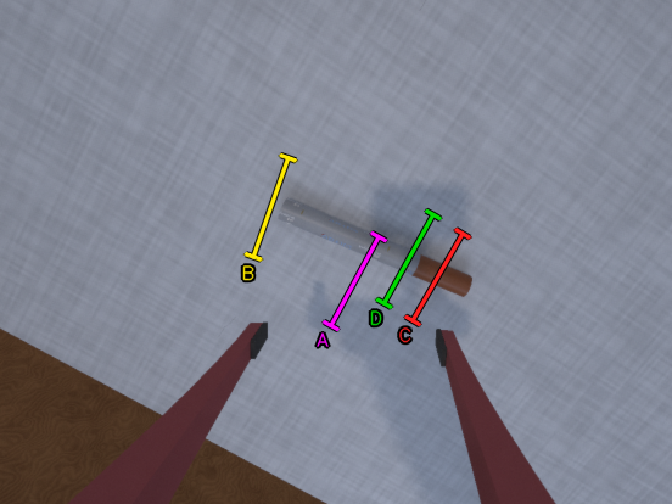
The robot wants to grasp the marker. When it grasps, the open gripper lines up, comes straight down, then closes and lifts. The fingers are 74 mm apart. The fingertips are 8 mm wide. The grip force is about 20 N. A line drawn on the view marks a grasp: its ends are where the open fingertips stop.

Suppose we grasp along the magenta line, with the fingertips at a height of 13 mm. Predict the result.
A finger catches its edge, and pushes it aside.
